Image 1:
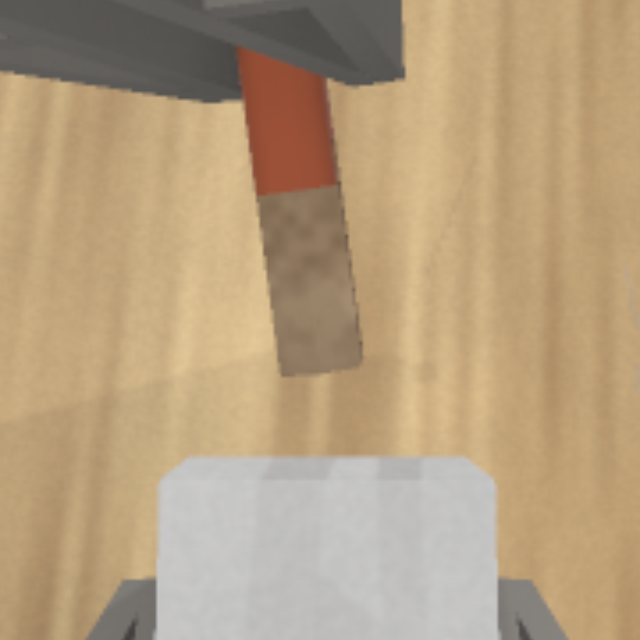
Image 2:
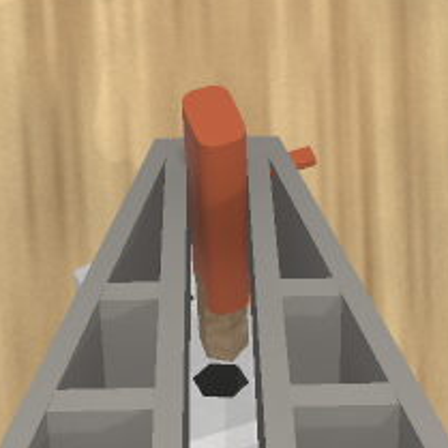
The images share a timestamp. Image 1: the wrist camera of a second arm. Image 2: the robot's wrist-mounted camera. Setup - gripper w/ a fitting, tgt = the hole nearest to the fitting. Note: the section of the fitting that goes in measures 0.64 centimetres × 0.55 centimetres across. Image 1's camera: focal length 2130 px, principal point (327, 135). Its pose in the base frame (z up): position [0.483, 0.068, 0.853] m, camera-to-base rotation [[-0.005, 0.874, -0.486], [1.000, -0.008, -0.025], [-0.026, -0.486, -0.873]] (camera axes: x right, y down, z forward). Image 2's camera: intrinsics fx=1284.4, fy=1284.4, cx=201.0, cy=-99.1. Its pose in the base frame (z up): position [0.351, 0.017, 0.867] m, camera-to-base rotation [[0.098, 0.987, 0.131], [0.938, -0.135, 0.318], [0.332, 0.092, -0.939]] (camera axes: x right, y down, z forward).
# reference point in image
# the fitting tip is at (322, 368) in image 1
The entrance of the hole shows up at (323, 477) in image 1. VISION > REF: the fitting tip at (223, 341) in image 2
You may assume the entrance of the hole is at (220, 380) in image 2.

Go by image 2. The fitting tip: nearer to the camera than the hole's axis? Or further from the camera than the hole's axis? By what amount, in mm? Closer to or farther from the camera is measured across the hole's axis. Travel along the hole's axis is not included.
nearer, 1.5 mm
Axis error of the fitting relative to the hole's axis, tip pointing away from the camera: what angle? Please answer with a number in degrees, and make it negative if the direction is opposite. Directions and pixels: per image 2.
19
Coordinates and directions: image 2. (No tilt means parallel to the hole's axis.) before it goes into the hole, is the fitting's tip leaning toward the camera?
no
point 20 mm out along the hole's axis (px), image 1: (323, 188)
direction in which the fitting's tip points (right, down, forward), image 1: [0.13, 0.99, 0.01]
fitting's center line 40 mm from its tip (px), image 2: (213, 125)
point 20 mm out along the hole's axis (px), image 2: (216, 246)
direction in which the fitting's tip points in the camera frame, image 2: [0.04, 0.79, 0.61]
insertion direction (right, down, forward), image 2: [0.03, 0.95, 0.31]
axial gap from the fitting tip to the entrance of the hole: 7.0 mm
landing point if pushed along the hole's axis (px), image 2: (225, 387)
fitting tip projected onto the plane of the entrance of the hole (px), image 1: (322, 473)
